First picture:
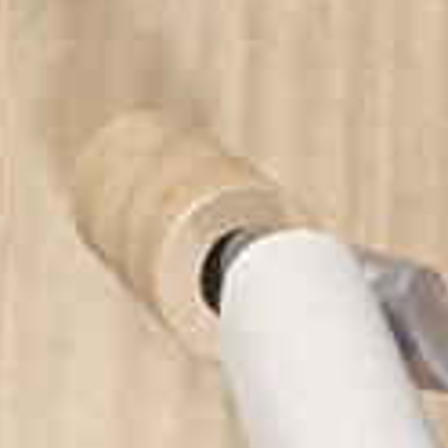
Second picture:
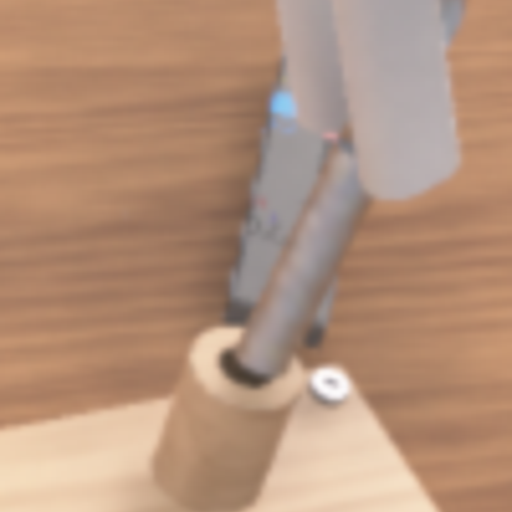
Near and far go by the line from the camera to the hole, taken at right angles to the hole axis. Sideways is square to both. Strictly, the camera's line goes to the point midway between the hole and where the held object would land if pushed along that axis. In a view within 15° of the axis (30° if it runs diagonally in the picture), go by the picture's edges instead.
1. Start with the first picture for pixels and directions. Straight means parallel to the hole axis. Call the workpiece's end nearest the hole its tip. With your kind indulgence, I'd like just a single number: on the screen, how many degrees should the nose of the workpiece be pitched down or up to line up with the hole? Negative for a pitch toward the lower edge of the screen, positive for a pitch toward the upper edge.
+6°

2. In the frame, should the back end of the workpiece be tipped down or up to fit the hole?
down

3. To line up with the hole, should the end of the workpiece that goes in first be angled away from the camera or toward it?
toward

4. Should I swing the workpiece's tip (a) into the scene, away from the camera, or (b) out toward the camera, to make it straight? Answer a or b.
b

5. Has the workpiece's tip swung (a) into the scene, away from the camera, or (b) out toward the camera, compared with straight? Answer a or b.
a

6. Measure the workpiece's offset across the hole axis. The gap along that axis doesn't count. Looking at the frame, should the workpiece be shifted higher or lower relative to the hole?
Lower

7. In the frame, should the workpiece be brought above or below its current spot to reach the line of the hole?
Below

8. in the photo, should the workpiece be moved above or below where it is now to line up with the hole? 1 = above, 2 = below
2
